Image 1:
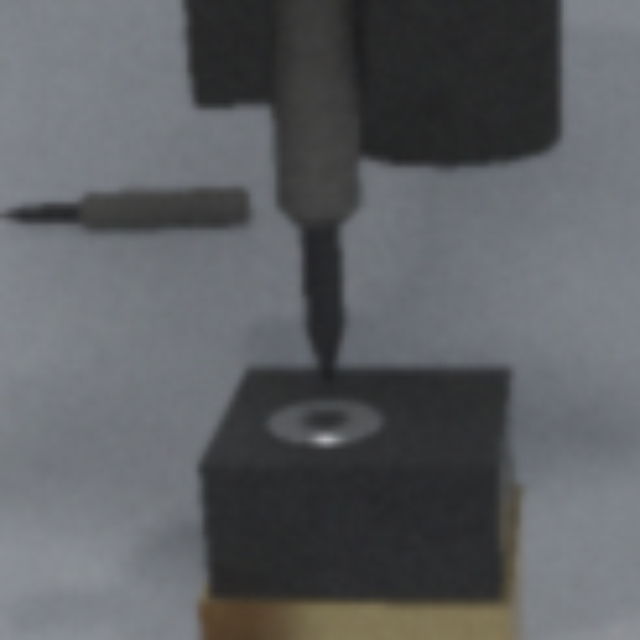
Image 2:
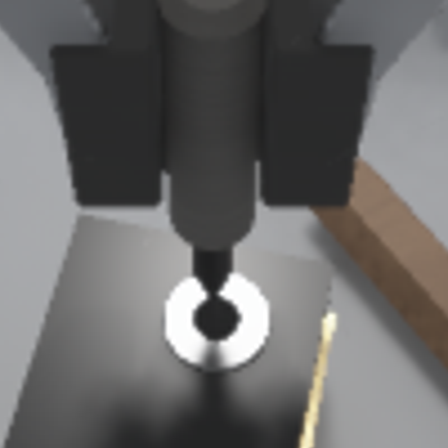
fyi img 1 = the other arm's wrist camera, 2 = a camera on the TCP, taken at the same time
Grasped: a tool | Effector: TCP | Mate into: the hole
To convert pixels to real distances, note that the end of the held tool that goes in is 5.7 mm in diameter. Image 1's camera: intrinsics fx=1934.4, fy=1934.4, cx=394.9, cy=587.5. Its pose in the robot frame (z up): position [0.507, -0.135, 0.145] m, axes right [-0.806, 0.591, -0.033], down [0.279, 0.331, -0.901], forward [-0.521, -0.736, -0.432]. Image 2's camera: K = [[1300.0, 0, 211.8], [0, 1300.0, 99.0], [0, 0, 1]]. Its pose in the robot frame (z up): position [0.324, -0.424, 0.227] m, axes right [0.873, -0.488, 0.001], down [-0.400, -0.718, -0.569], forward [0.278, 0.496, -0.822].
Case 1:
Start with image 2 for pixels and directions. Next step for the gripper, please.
It's lined up and straight, so slide it straight in.
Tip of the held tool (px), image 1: (328, 385)
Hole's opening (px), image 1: (325, 419)
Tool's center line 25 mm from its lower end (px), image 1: (319, 210)
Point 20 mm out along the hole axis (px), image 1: (317, 283)
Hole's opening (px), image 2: (216, 318)
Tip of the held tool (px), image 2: (212, 298)
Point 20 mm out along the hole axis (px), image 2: (217, 255)
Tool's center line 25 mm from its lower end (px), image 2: (212, 214)
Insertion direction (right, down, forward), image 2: [0.00, 0.57, 0.82]
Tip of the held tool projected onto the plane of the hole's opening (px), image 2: (212, 314)
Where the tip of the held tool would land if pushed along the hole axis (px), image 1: (329, 420)
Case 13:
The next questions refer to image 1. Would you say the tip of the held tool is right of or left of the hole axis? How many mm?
1 mm right
